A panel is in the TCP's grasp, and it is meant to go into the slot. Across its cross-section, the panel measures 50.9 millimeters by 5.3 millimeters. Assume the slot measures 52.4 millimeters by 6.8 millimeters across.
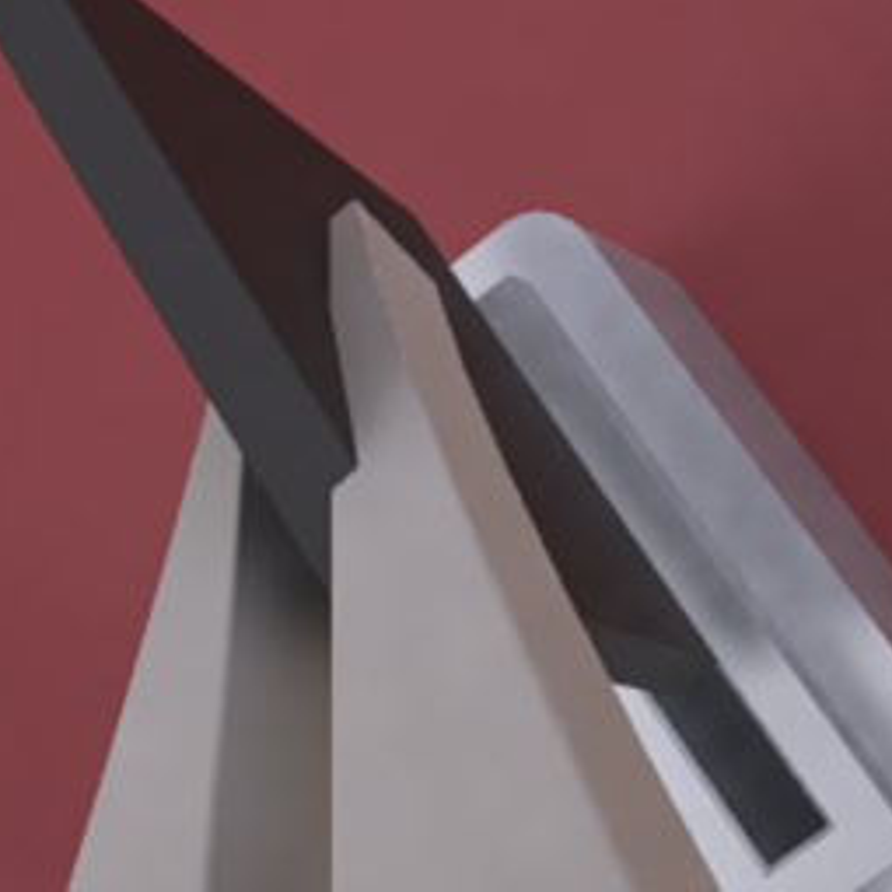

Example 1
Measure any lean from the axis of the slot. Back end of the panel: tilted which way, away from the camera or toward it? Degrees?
Toward the camera, 1.8°
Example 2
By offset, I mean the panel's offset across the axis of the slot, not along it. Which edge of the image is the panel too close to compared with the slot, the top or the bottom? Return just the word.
top
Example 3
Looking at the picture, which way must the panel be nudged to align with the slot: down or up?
Down
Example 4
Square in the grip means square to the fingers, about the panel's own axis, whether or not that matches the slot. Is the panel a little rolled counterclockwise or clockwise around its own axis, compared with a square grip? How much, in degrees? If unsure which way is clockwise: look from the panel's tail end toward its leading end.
0.0°
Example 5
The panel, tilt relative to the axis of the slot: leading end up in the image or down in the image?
down
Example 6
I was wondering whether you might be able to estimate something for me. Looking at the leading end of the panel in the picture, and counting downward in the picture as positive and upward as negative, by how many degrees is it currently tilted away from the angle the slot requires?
+5.1°
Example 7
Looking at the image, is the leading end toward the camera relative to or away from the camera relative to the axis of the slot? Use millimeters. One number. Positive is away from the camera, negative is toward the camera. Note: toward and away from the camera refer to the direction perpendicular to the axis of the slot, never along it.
7
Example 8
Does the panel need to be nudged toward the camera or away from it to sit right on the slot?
Toward it
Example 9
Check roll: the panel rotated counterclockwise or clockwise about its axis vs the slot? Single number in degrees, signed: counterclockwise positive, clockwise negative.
-0.4
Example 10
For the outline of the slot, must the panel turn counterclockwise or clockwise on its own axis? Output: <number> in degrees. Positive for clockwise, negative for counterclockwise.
-0.4
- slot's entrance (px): (625, 598)
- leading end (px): (537, 443)
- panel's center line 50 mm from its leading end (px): (363, 344)
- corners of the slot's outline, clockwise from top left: (443, 393), (496, 352), (827, 825), (767, 869)
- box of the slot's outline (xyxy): [443, 352, 827, 869]
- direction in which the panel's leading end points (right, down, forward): [0.34, 0.30, 0.89]
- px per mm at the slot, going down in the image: 11.0
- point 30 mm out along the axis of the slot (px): (531, 600)
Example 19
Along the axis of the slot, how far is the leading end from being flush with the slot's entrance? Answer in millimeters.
Hard to tell when looking along the axis: probably 0 to 16 mm. A side view would help.
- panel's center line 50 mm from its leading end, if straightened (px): (337, 404)
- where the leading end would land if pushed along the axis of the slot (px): (559, 447)
